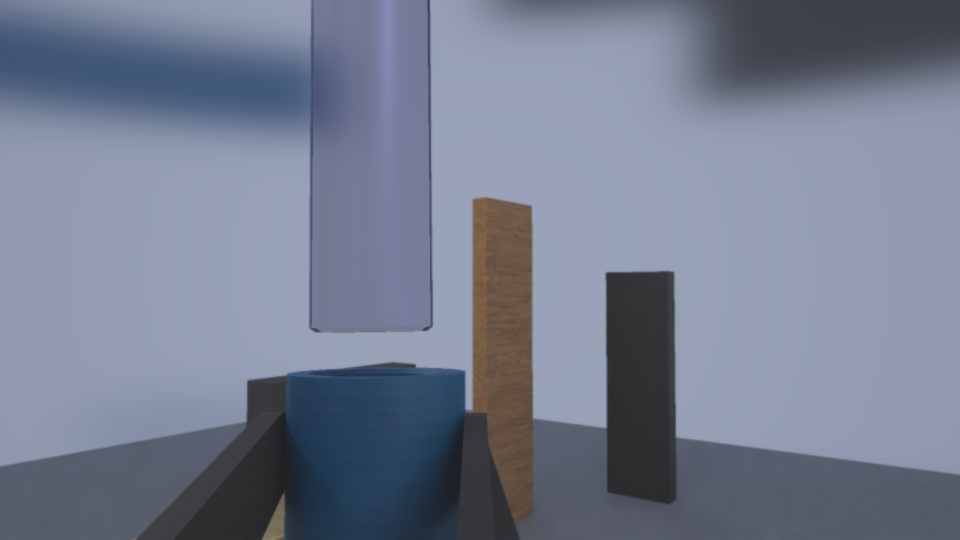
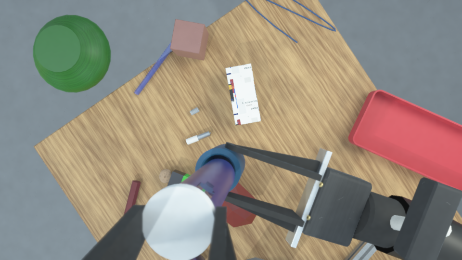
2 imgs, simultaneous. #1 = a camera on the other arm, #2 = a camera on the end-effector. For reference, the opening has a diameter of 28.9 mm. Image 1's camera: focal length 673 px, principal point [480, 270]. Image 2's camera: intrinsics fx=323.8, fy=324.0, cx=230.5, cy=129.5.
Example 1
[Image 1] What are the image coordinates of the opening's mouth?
[377, 372]
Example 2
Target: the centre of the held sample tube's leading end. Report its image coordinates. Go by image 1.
[371, 331]
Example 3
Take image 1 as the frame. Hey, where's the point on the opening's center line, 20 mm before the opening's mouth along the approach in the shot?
[378, 286]
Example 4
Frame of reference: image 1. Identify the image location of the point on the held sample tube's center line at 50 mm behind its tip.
[371, 119]
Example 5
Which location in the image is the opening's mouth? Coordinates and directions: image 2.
[217, 171]
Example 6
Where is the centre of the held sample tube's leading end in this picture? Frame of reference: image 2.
[218, 175]
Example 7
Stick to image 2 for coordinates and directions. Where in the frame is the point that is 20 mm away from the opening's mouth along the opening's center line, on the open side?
[214, 174]
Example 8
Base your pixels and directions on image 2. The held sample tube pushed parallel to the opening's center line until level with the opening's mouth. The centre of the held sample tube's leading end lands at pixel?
[220, 173]
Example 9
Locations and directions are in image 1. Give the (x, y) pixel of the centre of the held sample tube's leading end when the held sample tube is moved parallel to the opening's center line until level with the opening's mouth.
[371, 372]
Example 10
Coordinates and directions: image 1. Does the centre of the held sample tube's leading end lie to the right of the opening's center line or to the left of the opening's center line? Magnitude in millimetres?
left, 1.4 mm
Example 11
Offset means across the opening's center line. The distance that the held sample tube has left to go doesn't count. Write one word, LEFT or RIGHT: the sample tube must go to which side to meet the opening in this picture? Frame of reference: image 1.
RIGHT
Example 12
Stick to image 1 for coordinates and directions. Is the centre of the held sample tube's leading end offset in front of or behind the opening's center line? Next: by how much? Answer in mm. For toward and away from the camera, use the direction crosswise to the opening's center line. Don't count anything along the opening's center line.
in front, 2.3 mm
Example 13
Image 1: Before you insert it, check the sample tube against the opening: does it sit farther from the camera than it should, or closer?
Closer
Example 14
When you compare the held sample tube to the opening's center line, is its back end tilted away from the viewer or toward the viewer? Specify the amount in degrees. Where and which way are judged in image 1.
0°
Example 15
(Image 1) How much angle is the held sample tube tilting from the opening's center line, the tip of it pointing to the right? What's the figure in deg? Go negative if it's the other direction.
1
